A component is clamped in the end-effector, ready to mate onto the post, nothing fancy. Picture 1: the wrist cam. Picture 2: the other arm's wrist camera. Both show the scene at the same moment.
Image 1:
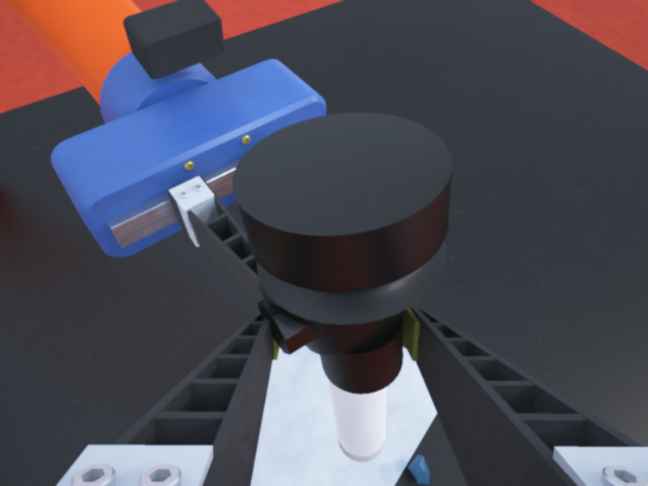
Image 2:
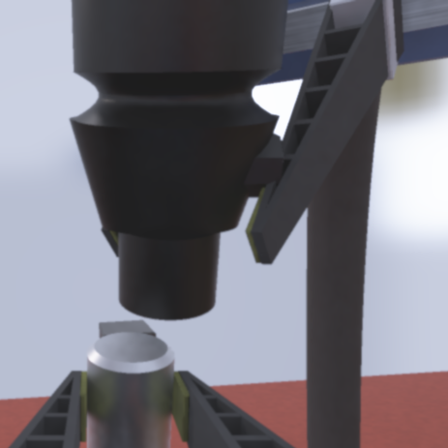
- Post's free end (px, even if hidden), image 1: (352, 311)
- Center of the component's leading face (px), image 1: (361, 357)
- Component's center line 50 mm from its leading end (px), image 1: (351, 262)
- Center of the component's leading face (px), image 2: (166, 299)
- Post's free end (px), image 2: (130, 346)
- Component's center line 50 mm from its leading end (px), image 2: (172, 137)
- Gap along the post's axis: 6.2 mm
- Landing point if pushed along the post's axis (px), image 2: (165, 318)
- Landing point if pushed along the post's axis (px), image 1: (362, 365)
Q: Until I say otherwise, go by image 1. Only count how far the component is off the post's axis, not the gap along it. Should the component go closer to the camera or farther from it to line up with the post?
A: Farther
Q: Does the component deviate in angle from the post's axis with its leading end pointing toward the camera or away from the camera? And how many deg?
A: Toward, 4°
